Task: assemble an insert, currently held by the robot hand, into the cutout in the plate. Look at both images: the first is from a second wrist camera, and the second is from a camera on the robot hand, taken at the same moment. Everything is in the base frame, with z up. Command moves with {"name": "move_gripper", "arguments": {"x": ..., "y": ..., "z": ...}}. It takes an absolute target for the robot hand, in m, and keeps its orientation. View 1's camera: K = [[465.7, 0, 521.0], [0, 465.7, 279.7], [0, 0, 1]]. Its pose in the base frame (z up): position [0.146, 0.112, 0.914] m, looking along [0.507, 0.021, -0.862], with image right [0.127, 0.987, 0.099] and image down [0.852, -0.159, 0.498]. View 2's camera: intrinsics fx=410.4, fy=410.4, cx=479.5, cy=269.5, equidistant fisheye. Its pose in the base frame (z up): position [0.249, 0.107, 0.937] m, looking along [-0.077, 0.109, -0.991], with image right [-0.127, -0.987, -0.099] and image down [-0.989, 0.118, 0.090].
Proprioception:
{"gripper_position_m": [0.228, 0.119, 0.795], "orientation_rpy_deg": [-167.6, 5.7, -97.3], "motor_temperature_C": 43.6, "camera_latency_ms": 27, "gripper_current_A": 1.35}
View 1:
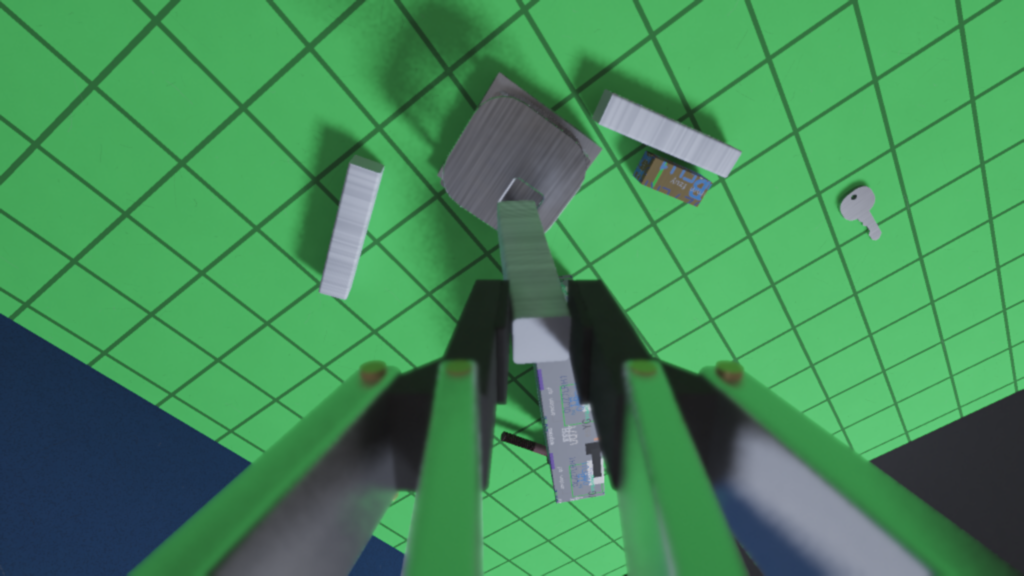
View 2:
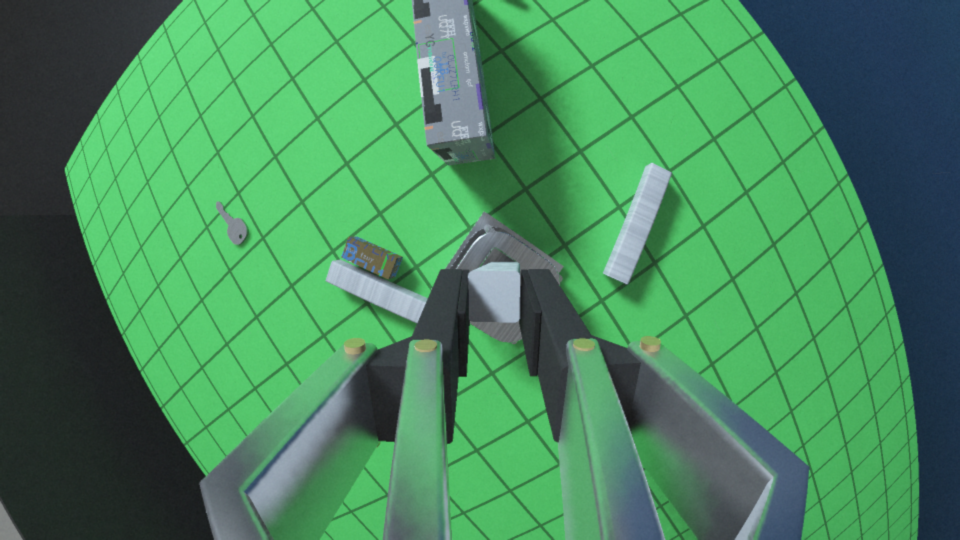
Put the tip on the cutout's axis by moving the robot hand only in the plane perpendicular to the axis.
{"name": "move_gripper", "arguments": {"x": 0.228, "y": 0.119, "z": 0.795}}
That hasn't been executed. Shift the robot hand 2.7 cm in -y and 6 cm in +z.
{"name": "move_gripper", "arguments": {"x": 0.228, "y": 0.092, "z": 0.855}}
